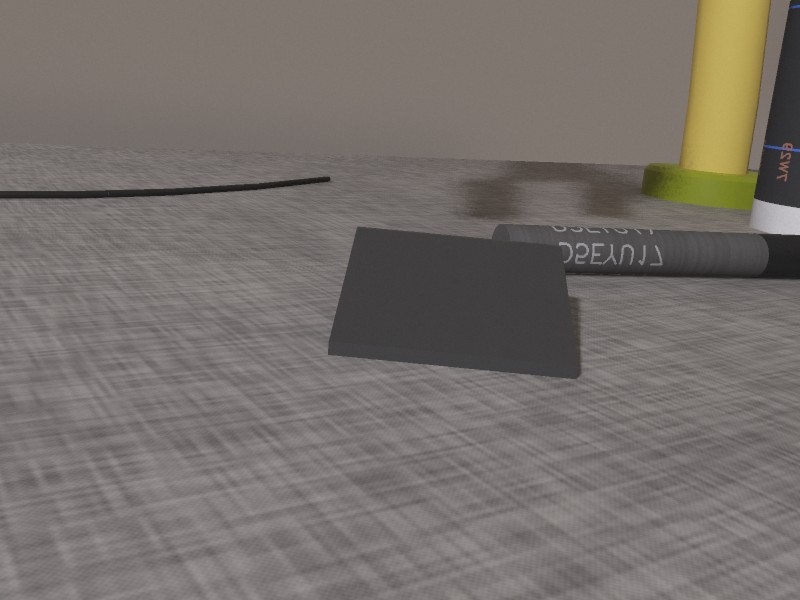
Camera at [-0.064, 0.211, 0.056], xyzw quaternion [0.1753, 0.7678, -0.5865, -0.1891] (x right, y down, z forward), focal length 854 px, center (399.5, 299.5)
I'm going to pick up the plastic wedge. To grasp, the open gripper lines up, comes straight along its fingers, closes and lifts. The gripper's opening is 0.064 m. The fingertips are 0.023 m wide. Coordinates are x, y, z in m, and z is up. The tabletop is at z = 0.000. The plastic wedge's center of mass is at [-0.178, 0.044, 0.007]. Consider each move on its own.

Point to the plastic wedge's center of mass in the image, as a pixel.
[454, 301]

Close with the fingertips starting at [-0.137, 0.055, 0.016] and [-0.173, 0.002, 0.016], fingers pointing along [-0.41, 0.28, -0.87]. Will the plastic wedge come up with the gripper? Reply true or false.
false

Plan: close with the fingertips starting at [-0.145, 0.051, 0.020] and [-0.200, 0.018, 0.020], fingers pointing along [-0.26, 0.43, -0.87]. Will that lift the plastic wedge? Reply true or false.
false
